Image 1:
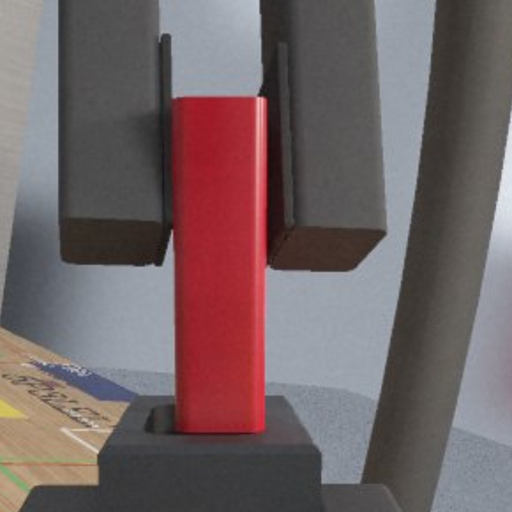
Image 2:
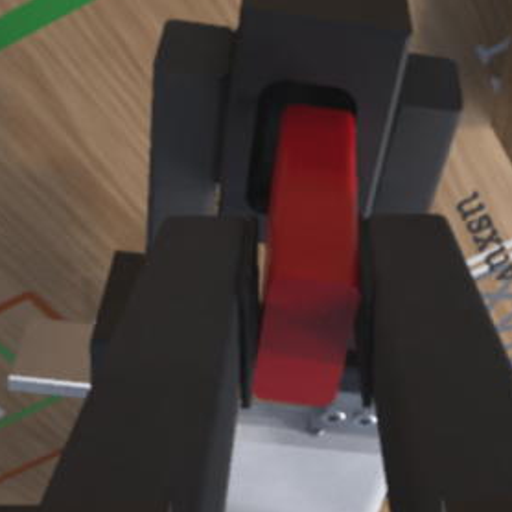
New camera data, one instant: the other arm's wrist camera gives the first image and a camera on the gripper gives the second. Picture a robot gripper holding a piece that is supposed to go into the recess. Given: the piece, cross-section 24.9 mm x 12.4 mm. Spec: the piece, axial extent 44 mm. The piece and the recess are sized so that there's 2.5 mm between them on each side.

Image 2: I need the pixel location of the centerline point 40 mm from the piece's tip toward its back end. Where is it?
(304, 326)

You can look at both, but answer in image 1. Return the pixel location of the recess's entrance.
(204, 417)

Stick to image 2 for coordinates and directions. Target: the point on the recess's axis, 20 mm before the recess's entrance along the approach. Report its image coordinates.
(295, 225)

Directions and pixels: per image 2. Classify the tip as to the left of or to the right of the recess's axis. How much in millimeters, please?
right, 2 mm

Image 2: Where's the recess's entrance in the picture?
(299, 154)

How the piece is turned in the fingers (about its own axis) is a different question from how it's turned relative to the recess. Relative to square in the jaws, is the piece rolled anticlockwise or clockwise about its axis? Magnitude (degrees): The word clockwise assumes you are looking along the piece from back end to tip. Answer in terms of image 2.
clockwise, 8 deg

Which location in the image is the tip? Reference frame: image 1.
(219, 418)

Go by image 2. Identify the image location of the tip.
(310, 165)

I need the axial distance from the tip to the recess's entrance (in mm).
0 mm

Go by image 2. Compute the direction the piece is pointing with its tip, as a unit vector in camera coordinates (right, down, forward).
[0.00, -0.56, 0.83]

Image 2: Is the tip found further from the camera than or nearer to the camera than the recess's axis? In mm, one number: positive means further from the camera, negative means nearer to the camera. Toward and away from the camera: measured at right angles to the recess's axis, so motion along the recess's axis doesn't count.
2

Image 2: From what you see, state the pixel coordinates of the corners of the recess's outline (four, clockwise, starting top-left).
(260, 76), (362, 90), (334, 224), (242, 212)

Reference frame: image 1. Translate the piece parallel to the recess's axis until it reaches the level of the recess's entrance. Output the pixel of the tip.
(219, 419)

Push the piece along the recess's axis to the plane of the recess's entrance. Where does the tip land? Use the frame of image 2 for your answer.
(310, 164)

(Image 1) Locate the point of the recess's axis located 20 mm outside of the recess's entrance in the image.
(203, 285)

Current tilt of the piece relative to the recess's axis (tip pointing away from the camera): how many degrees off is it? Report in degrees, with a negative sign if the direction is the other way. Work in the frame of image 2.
0

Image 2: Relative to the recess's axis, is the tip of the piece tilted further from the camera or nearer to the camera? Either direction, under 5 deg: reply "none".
none

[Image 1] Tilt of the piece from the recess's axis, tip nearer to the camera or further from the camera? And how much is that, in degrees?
0 deg
